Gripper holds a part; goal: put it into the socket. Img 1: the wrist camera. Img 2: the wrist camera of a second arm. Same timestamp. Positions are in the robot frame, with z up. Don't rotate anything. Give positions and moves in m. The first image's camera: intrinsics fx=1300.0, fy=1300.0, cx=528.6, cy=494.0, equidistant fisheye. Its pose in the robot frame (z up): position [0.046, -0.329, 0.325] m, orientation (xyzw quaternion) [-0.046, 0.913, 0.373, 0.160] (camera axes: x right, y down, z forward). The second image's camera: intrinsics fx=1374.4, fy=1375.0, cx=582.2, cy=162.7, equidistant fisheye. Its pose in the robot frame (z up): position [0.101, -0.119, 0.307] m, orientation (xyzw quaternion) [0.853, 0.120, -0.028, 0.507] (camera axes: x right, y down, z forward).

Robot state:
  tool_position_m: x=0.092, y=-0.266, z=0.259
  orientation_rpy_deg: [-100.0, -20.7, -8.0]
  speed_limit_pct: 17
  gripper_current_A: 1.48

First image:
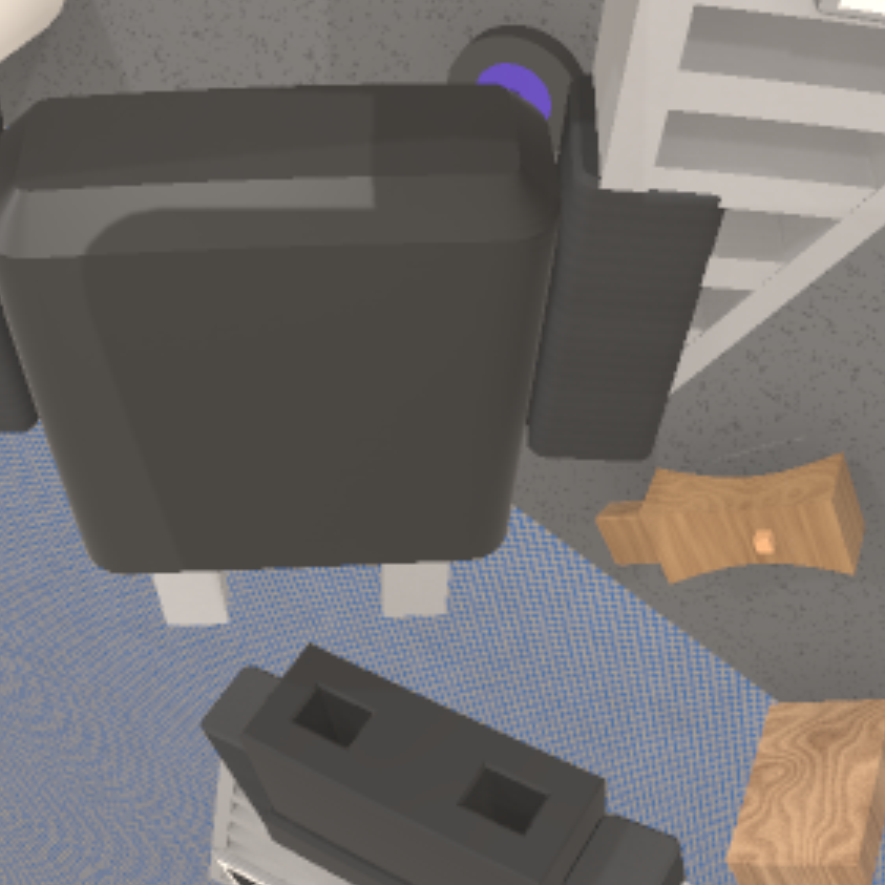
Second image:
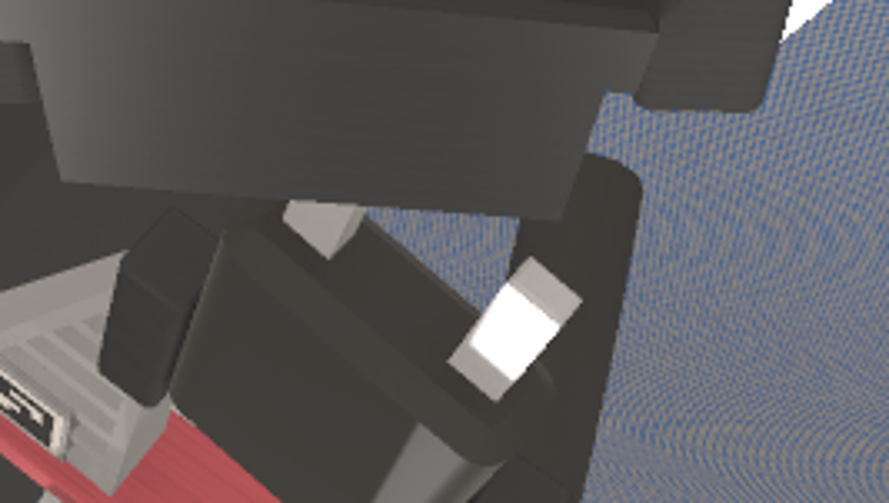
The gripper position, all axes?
x=0.092, y=-0.266, z=0.259

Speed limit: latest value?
17%

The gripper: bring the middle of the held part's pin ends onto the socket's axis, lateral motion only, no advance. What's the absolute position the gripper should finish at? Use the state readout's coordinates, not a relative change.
x=0.080, y=-0.266, z=0.264
